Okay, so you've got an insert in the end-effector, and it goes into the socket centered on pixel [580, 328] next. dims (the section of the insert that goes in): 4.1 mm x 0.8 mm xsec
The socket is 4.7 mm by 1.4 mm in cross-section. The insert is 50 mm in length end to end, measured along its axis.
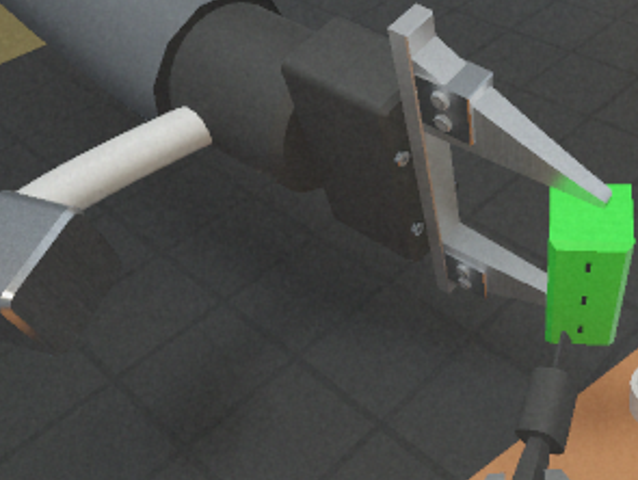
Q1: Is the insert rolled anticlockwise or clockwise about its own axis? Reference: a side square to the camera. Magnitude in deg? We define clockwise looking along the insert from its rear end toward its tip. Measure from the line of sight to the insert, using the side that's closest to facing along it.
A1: Hard to tell from this view: probably between 15.0° anticlockwise and 65.0° anticlockwise. A closer look or another angle would help.

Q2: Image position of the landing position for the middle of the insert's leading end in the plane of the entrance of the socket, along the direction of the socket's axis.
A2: [568, 221]

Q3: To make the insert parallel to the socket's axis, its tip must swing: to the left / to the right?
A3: left

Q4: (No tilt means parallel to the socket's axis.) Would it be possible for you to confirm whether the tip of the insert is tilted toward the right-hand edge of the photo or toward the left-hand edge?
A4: It is tilted toward the right-hand edge.

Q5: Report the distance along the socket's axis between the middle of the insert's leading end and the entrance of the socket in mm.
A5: 29.6 mm

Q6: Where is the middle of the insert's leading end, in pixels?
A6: [567, 335]

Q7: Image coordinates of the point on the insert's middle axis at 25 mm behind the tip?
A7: [537, 450]

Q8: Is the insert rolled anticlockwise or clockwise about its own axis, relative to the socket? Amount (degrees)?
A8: Unclear from this view: probably between 2.0° anticlockwise and 52.0° anticlockwise. I'd look again from closer, or from another side.

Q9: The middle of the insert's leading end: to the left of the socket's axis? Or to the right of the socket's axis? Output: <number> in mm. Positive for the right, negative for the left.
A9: -3.2

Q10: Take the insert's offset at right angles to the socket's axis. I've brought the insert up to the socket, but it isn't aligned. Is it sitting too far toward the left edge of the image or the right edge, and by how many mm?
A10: The left edge, 3.2 mm

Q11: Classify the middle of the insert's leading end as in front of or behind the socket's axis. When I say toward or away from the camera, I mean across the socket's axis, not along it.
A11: in front

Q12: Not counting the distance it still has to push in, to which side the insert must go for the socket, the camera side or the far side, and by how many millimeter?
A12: To the far side, 52.6 mm.
